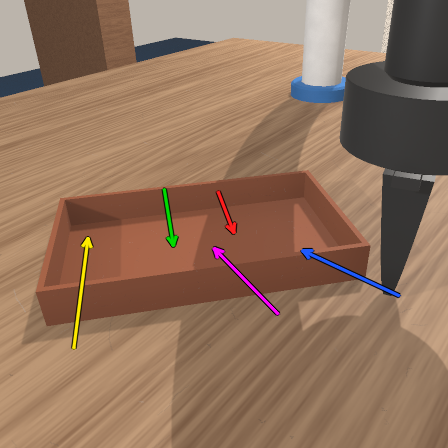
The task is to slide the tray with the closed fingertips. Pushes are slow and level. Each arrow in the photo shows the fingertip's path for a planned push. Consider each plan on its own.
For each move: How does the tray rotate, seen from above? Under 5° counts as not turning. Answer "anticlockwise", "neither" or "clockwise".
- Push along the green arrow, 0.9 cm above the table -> anticlockwise
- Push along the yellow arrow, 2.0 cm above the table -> clockwise
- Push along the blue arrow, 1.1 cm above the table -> anticlockwise
